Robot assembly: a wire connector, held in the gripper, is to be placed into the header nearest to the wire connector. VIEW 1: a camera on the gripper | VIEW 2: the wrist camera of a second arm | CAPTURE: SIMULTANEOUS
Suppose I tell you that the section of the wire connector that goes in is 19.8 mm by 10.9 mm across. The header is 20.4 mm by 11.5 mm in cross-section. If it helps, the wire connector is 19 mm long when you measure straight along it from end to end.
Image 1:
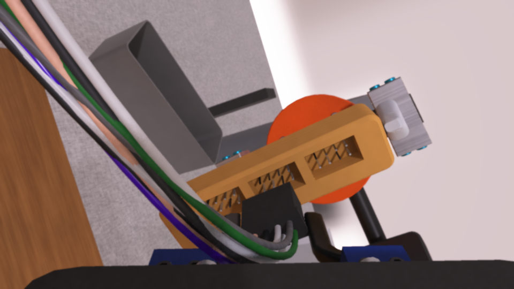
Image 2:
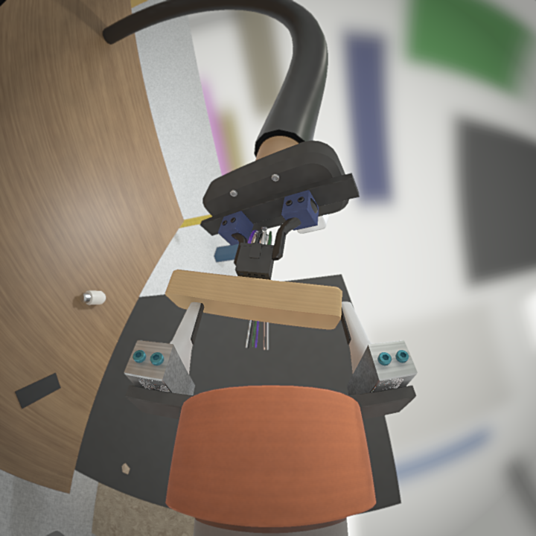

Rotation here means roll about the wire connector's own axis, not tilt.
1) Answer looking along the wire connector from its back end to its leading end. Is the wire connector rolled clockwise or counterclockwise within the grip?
Counterclockwise
